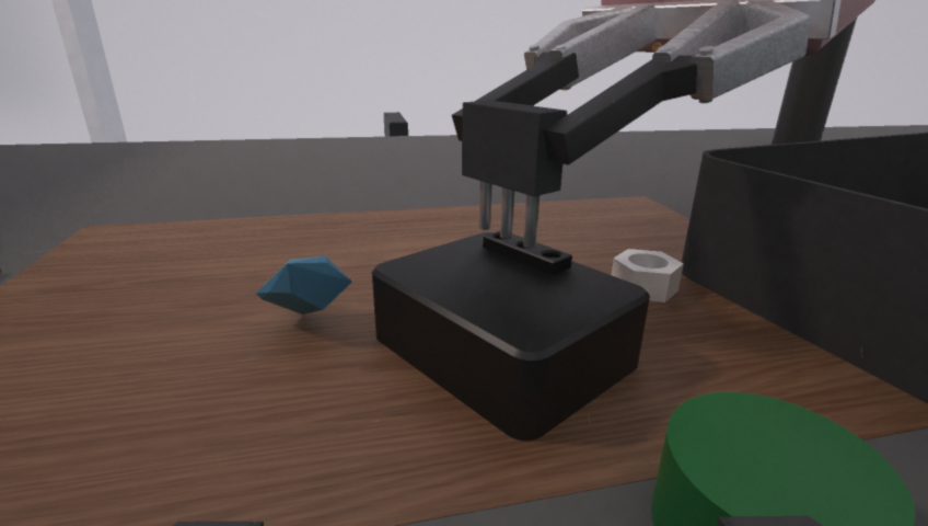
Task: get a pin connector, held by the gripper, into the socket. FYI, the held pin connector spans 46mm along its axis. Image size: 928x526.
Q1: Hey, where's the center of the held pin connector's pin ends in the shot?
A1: (506,236)

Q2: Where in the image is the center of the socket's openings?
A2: (525,244)

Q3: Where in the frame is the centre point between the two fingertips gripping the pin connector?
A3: (504,137)

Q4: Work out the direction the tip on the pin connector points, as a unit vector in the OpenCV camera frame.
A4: [-0.01, 0.91, 0.40]

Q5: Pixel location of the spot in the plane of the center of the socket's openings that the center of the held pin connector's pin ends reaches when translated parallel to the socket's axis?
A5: (506,240)

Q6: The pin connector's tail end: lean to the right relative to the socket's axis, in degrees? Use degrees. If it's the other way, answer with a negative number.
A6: 0.0

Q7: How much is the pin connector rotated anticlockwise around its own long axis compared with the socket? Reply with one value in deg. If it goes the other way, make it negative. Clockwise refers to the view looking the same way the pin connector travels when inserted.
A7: -2.1

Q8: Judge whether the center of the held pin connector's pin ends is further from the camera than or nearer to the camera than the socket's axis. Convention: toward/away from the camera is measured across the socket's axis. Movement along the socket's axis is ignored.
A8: Further

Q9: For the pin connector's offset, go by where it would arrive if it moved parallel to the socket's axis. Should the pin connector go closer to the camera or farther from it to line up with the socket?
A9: Closer
